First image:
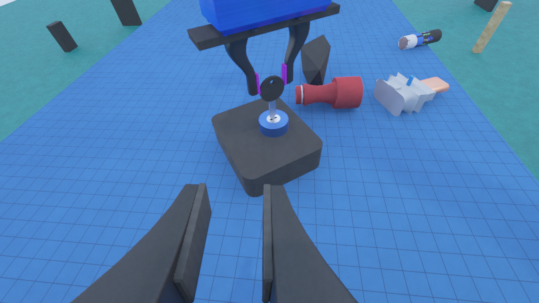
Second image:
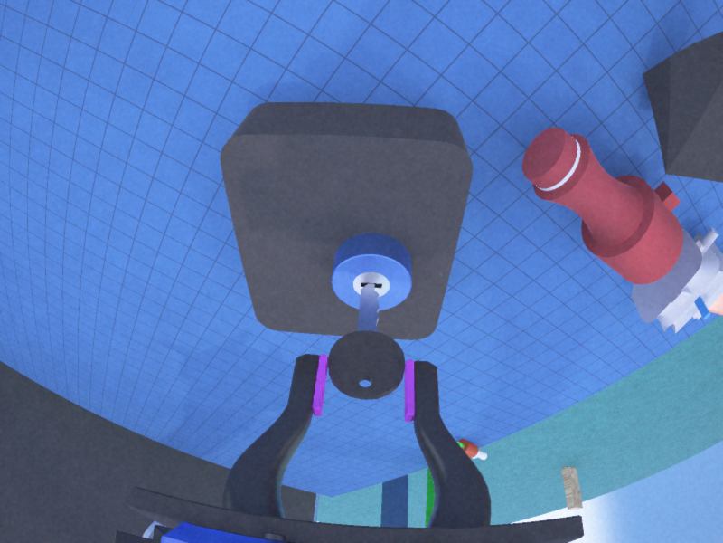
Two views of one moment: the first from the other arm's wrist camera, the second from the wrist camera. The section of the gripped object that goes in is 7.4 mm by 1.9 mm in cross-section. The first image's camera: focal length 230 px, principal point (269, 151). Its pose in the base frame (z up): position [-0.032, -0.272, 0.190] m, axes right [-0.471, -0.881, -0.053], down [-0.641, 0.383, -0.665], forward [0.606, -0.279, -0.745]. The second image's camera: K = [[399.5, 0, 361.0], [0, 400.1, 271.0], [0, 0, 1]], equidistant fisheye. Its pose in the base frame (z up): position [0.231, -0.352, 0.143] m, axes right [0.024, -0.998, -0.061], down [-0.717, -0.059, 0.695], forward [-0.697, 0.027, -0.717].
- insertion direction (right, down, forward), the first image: [0.05, 0.67, 0.74]
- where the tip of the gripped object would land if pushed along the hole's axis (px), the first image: (273, 118)
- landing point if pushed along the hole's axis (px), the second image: (371, 285)
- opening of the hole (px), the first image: (273, 118)
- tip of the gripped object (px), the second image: (371, 285)
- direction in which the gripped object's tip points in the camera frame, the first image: [0.05, 0.67, 0.74]
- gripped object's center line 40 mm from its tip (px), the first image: (271, 82)
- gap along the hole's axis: 0.1 mm
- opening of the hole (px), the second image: (371, 285)
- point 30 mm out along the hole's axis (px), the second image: (367, 353)
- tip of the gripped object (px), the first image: (273, 118)
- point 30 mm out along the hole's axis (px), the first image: (272, 92)
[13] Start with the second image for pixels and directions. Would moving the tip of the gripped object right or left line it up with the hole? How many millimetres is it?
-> 0.0 mm
